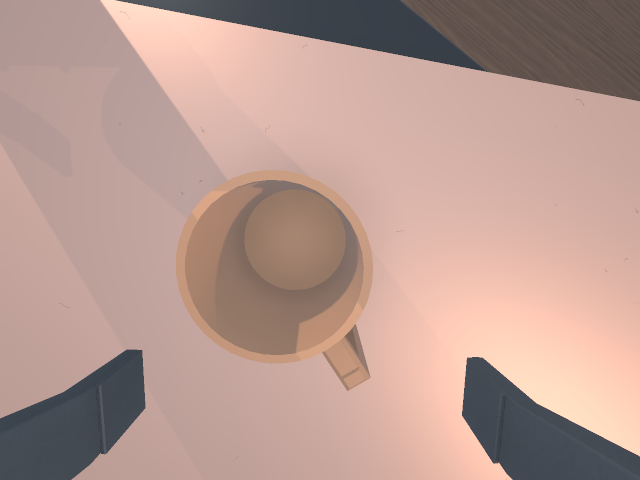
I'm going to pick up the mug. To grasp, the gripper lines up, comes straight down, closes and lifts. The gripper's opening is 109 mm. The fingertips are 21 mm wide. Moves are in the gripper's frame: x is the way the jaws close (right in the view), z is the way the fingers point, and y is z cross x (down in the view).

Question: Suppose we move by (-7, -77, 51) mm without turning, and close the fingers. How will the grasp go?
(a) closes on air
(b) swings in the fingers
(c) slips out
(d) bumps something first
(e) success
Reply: c
